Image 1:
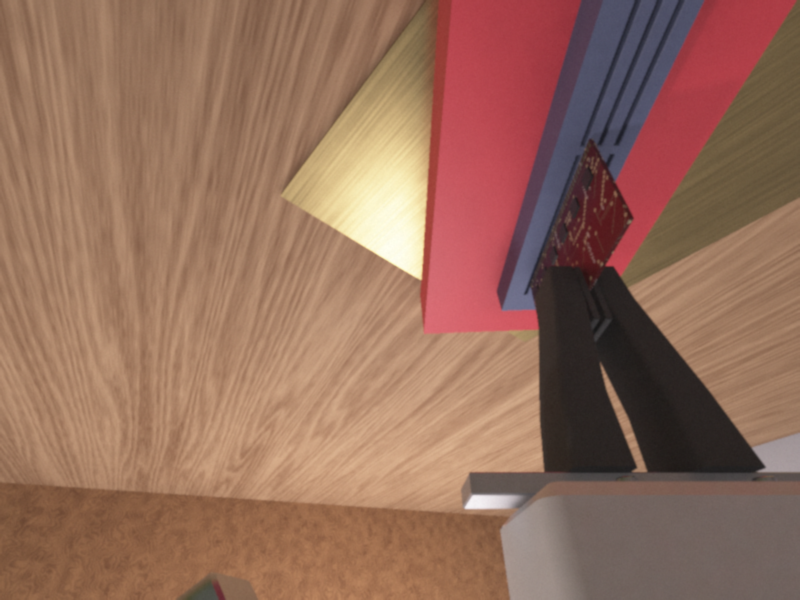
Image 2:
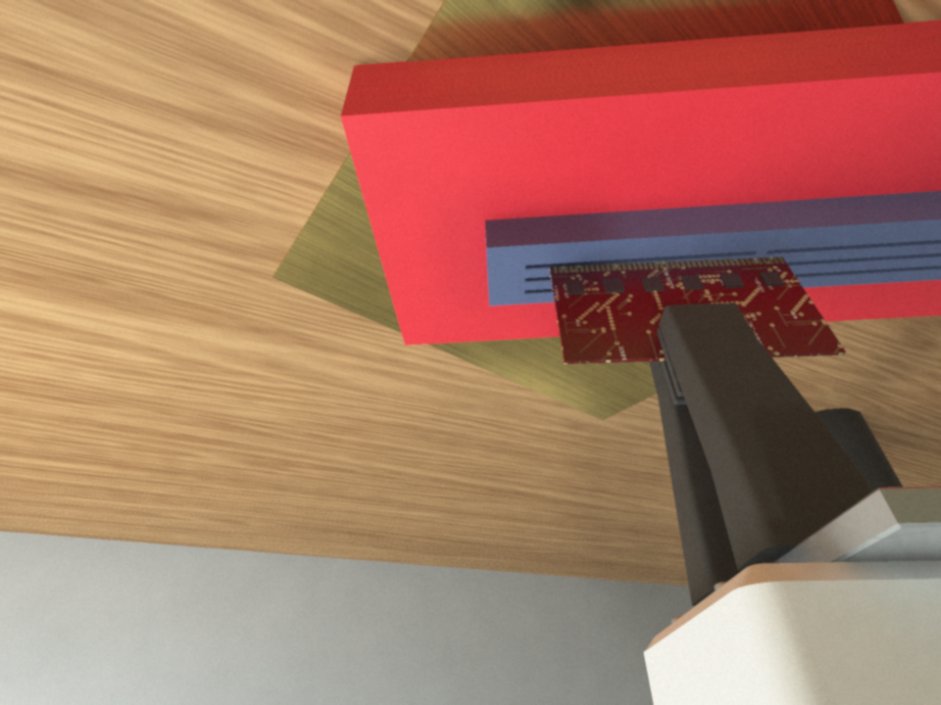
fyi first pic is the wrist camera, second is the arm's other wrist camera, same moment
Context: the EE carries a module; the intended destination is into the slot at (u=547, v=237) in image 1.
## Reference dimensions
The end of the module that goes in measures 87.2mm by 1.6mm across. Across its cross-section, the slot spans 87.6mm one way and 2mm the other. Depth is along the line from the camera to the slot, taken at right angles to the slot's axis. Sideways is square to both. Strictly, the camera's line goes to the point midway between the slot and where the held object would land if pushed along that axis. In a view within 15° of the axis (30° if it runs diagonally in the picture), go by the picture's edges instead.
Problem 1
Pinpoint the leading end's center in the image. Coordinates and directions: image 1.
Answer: (555, 224)

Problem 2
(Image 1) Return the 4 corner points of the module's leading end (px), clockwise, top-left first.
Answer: (586, 143), (590, 143), (533, 281), (530, 281)

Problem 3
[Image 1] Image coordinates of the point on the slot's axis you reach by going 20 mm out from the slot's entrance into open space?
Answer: (560, 265)

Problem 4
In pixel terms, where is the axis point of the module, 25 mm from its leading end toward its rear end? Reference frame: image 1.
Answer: (567, 262)

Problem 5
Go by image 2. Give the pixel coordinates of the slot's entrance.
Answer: (640, 260)

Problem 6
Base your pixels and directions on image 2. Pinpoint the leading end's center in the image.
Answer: (664, 263)

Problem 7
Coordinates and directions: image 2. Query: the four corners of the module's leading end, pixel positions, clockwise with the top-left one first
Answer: (555, 266), (776, 256), (774, 260), (554, 269)

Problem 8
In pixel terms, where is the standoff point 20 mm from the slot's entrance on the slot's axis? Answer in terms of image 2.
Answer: (653, 299)

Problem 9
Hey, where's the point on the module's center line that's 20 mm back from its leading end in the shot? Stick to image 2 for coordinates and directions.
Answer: (678, 298)

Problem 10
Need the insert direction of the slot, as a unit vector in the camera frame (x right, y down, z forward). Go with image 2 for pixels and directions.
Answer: [-0.02, -0.80, 0.59]

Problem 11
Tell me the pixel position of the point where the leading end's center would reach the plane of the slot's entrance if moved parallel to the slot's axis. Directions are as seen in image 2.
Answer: (663, 260)

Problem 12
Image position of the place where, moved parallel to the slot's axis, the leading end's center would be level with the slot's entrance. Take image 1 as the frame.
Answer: (554, 222)

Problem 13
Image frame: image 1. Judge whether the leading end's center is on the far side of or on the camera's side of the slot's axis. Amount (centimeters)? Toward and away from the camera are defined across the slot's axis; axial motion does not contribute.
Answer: camera's side, 0.69 cm

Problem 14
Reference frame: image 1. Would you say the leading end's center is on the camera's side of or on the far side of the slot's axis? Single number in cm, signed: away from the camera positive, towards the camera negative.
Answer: -0.69

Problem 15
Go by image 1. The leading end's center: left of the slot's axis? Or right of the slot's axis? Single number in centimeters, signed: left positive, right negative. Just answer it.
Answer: -0.54

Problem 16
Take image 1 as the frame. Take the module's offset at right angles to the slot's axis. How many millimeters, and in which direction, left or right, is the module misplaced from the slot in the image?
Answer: 5.4 mm, right

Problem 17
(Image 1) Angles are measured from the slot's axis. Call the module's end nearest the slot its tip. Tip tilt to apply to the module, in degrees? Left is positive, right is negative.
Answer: +5°

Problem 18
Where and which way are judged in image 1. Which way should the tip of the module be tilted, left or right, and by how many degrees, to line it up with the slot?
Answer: Left, 5 degrees
